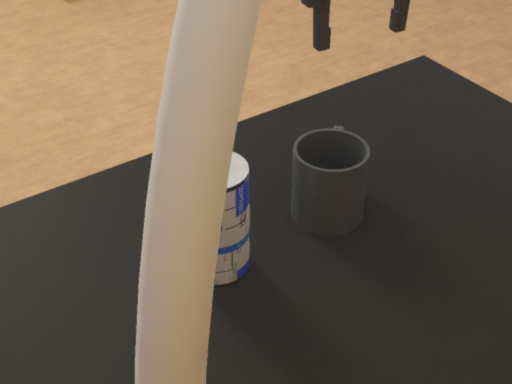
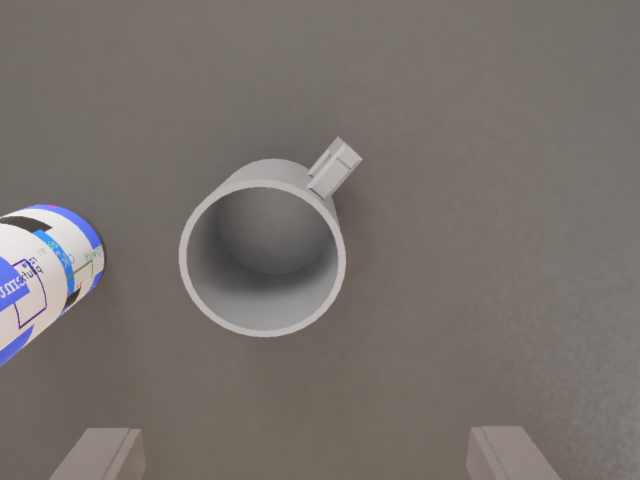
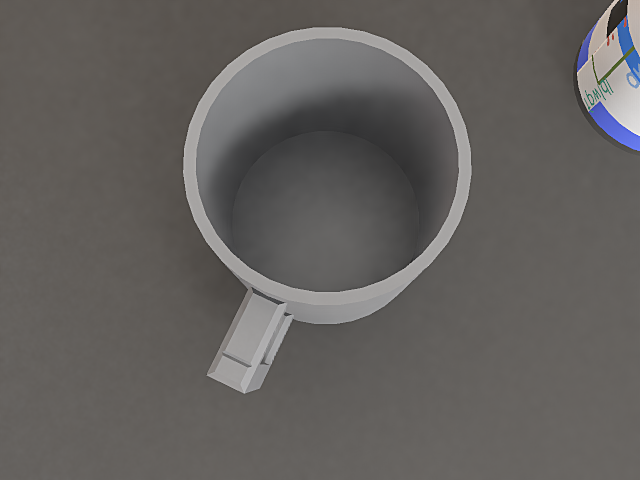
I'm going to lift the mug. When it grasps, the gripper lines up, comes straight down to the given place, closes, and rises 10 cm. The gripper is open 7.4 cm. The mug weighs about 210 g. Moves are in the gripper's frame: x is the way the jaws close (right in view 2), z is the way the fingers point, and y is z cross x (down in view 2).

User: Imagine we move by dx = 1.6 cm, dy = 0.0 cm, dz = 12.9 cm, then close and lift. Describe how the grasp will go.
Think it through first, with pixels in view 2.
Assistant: Open fingertips: [266, 261] and [414, 262]
Their height above the table: 7.8 cm
Way in: clear.
The fingers overlap it by 0.7 cm from their tips.
Width at the pads: 0.3 cm
Once gripped, the pads press on it head-on.
Weight: about 210 g
Center of mass: [277, 227], 3.5 cm horizontally from the middle of where it's gripped
The pads can hold that.
Answer: It's held firmly, and lifts cleanly.
